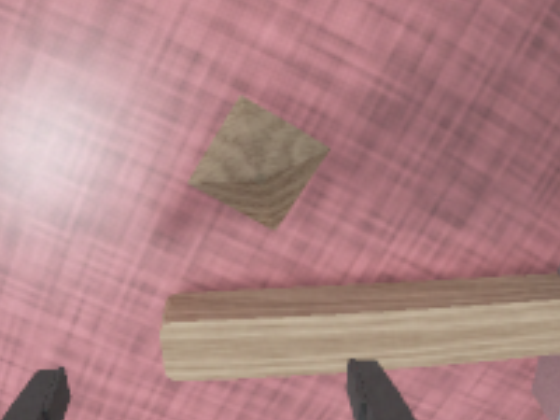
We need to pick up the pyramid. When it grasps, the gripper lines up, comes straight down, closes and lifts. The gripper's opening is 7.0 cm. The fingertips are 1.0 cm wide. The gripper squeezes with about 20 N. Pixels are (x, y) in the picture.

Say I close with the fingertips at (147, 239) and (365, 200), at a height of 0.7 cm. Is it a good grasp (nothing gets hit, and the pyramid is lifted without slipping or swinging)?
No.
